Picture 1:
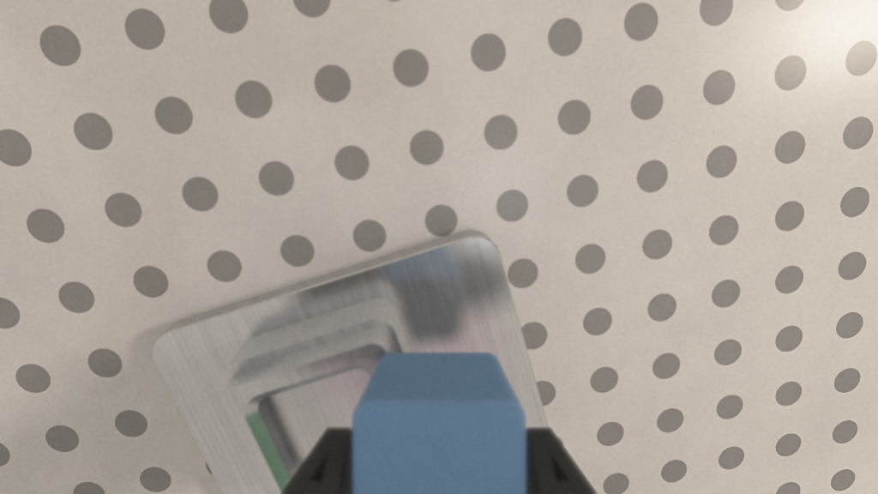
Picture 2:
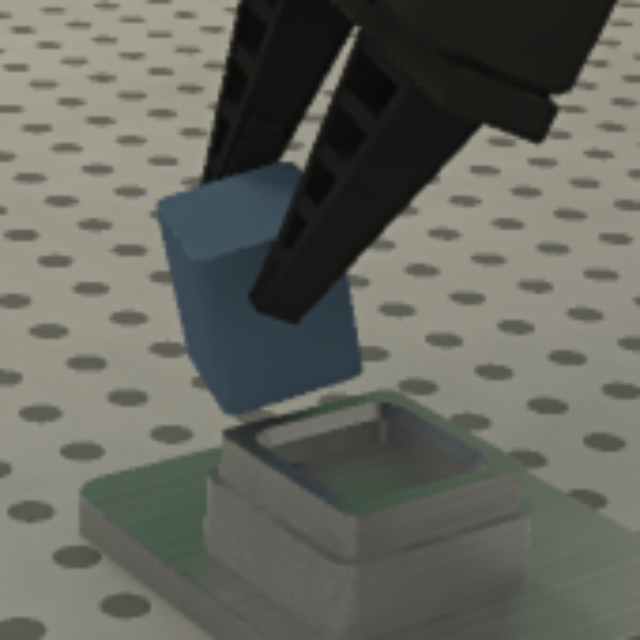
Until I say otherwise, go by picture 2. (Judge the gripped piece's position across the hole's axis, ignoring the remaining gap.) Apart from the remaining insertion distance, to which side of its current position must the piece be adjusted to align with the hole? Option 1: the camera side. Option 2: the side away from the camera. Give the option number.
1
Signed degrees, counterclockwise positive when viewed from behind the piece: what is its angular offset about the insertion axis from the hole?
-17
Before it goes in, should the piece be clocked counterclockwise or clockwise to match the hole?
counterclockwise
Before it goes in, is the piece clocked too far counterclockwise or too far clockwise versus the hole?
clockwise
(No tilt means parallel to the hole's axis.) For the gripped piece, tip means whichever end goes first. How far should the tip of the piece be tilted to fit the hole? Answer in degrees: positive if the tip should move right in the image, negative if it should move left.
-11°
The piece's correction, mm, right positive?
15.9 mm
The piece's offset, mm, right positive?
-15.9 mm
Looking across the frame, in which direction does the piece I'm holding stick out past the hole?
To the left.
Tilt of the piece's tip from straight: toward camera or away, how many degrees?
Away, 9°
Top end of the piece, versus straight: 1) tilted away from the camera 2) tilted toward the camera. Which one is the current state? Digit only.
2
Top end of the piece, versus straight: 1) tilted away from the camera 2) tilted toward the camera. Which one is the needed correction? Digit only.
1
